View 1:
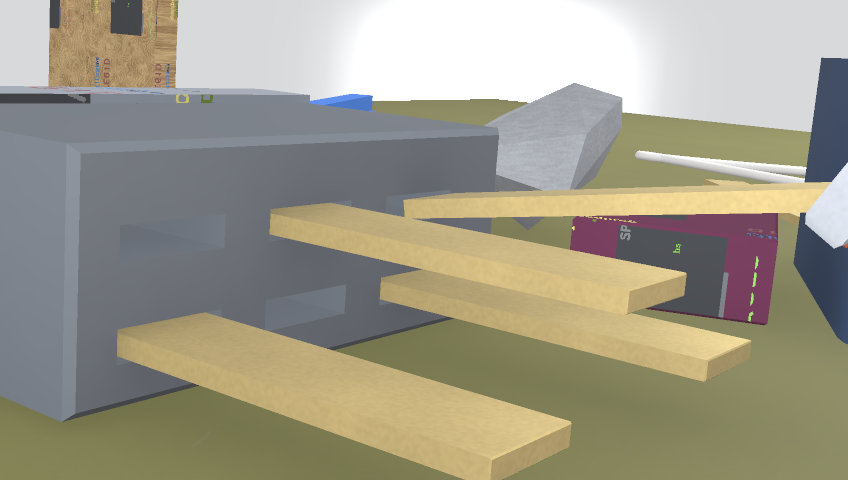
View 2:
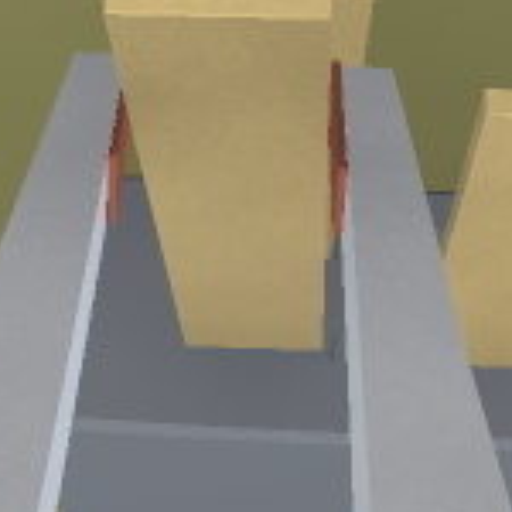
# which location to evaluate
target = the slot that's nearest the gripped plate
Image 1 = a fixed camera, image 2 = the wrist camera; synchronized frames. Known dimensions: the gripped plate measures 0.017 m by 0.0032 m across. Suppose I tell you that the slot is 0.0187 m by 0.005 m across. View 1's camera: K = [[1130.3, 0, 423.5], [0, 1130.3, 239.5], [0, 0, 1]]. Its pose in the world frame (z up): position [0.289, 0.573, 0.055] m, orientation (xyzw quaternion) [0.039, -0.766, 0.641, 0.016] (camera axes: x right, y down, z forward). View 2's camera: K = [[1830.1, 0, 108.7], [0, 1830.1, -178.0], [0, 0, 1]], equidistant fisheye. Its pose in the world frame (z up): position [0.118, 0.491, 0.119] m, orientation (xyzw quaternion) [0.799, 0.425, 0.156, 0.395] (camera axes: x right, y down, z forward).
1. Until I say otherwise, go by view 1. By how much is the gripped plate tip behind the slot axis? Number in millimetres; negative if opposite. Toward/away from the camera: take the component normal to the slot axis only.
1
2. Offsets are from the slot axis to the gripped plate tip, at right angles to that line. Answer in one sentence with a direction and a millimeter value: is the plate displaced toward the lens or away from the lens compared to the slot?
It is displaced 1 mm away from the lens.
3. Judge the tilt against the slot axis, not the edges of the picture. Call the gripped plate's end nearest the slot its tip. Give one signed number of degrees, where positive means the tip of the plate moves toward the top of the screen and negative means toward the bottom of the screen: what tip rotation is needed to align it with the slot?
10
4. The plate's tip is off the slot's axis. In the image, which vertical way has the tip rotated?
Down
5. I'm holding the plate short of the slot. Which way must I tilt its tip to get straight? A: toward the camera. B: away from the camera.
B
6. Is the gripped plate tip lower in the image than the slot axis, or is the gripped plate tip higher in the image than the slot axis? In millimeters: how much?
Higher, 1 mm
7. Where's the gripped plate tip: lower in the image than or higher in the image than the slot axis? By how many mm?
Higher, 1 mm
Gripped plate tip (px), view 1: [430, 205]
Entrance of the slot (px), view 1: [418, 206]
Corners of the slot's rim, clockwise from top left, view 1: [386, 196], [450, 189], [448, 216], [384, 225]
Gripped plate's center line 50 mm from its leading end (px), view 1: [703, 199]
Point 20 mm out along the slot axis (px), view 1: [513, 224]
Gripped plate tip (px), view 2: [254, 336]
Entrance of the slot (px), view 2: [260, 339]
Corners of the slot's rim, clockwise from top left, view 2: [187, 316], [335, 324], [334, 360], [185, 352]
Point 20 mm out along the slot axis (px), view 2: [268, 270]
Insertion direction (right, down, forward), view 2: [0.03, 0.64, 0.77]
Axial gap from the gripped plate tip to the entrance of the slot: 2 mm
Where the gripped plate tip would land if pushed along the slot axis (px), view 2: [253, 342]
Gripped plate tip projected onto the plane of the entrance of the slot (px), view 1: [422, 203]
